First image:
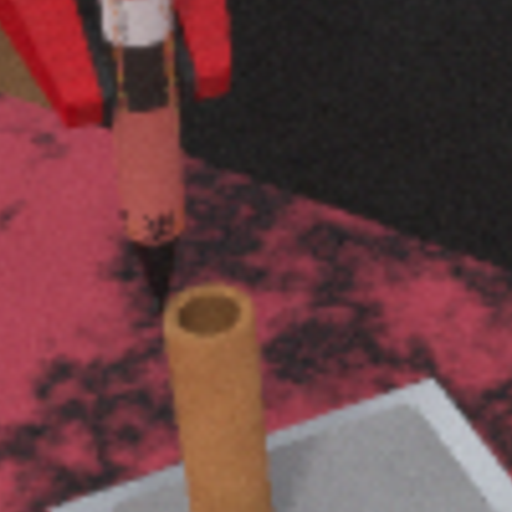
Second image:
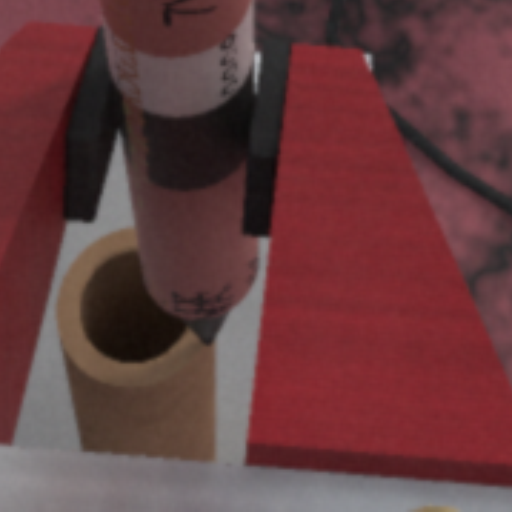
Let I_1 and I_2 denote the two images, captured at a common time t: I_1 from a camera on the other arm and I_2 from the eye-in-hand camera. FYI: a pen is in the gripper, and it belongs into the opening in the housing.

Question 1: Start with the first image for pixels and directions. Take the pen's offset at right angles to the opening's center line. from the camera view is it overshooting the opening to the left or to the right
to the left

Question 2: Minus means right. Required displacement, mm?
-8.0 mm

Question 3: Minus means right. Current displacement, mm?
8.0 mm

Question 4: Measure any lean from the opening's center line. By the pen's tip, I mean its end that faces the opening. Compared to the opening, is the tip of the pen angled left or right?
Left.
